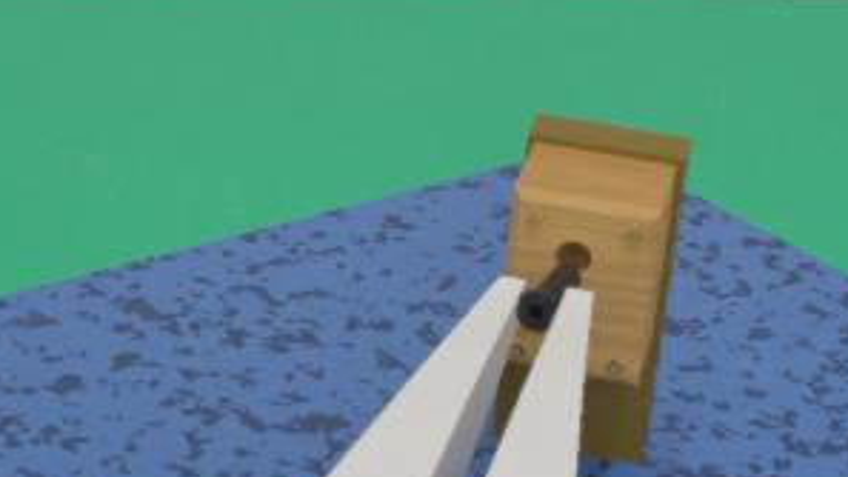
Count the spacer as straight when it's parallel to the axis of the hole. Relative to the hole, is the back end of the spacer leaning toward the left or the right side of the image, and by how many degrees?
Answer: Toward the left side, 10 degrees
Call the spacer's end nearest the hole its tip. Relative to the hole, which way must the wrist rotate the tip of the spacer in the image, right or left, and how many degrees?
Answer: Left, 10 degrees
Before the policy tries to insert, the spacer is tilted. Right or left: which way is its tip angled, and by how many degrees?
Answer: Right, 10 degrees
